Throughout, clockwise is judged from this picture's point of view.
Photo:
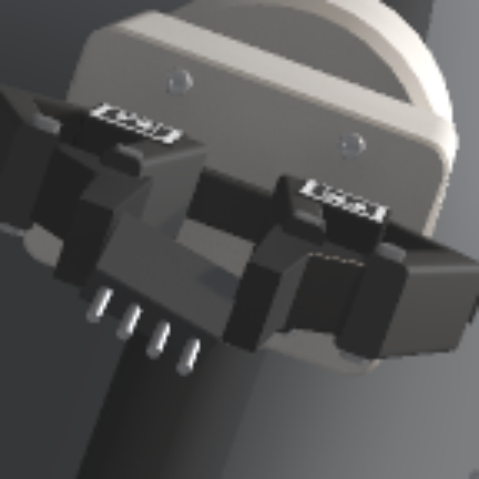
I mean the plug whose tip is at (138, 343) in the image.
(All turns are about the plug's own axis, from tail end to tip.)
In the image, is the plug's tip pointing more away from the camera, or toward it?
toward

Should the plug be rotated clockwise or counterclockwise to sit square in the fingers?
counterclockwise
